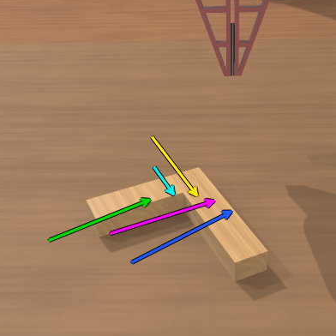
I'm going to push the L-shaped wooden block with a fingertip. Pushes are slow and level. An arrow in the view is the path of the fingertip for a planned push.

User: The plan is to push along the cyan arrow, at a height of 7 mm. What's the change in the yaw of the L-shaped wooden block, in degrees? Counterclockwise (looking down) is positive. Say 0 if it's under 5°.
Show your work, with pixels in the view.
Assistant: The push goes from [154, 167] to [173, 194].
In the view, it goes mostly down.
The center of mass is at [183, 213].
The push's line passes through the center of mass.
Pushing down, through the center of mass, slides it with almost no turn.
Answer: 0
